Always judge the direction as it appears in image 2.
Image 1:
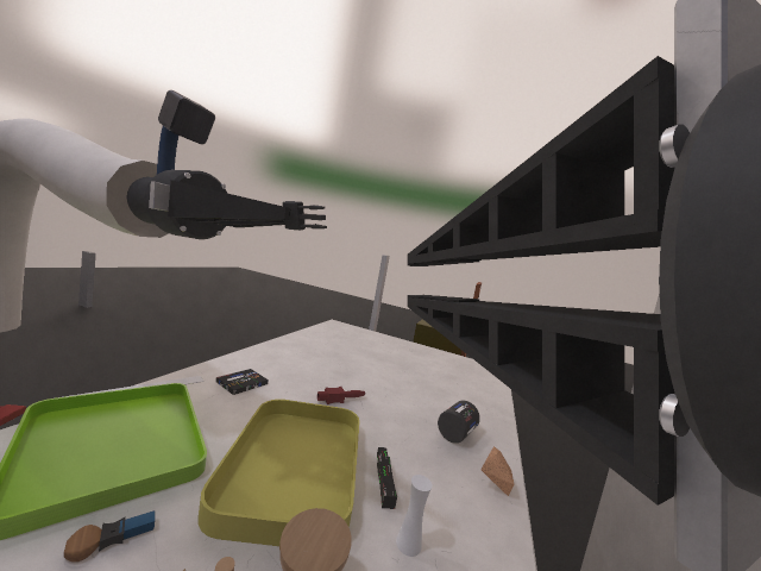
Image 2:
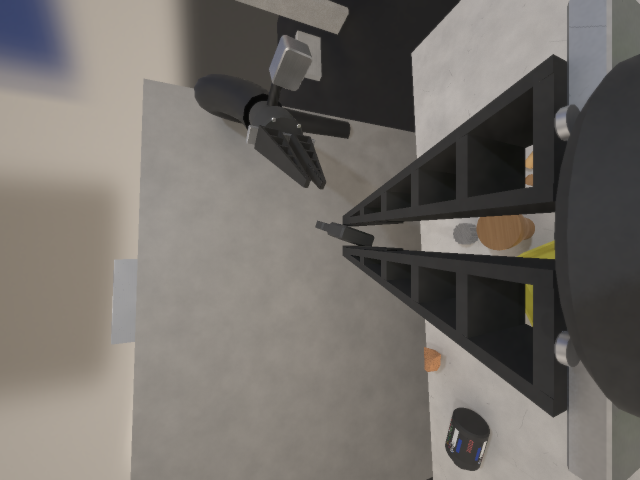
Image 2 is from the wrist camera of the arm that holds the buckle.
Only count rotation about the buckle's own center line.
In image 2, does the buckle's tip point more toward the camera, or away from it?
away

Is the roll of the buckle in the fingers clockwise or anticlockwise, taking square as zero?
clockwise
